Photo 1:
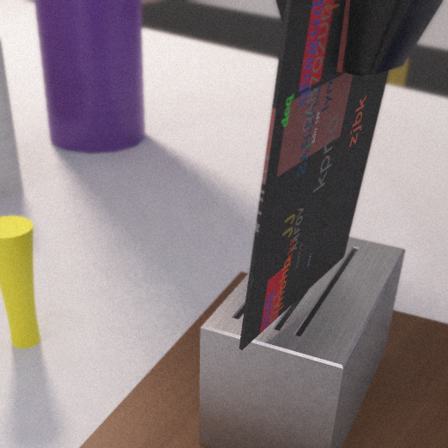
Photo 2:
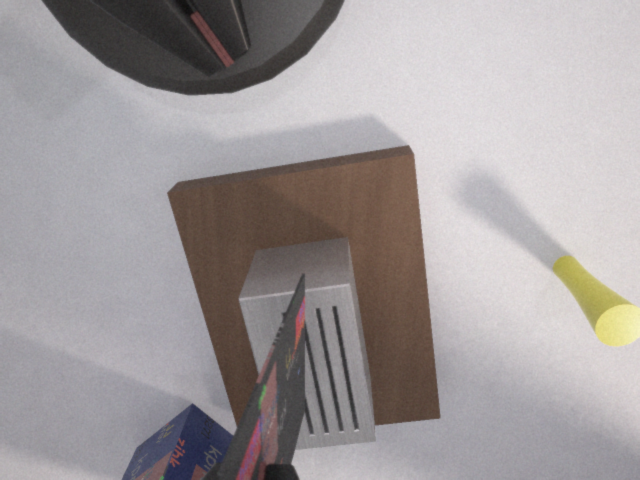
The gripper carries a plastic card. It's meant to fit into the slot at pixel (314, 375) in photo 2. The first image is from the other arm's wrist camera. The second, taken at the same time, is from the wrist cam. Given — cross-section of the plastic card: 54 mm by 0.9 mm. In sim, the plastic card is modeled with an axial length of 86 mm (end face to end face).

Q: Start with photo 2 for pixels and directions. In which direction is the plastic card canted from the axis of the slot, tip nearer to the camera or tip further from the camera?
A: Further

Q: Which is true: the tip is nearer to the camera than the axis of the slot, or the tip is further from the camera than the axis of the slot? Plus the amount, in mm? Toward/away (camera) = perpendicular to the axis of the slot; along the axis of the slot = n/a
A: Nearer, 14.7 mm

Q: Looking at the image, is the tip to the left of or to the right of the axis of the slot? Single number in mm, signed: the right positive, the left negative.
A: -4.7

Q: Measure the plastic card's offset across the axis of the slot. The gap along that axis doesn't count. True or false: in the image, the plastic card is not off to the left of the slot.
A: False

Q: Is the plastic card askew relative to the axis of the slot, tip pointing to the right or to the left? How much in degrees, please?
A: Right, 6°

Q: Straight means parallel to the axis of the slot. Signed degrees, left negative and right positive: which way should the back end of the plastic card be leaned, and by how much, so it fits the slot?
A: +6°

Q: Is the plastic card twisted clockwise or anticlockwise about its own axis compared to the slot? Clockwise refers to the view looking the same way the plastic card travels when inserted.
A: Clockwise

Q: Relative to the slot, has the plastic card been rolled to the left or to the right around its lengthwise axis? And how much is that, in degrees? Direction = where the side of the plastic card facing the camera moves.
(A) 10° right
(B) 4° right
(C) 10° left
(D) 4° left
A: A
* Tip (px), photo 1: (296, 298)
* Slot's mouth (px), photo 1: (310, 281)
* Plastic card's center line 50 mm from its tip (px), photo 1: (332, 118)
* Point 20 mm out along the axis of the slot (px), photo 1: (318, 217)
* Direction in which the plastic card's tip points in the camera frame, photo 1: [-0.09, 0.76, 0.65]
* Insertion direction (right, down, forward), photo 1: [-0.04, 0.82, 0.57]
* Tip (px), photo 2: (303, 345)
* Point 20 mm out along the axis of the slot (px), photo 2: (311, 414)
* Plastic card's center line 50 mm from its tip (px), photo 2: (271, 449)
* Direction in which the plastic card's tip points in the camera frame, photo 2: [0.13, -0.34, 0.93]
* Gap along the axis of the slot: 2.9 mm
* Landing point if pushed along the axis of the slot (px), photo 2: (304, 340)
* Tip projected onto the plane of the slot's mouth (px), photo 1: (295, 308)
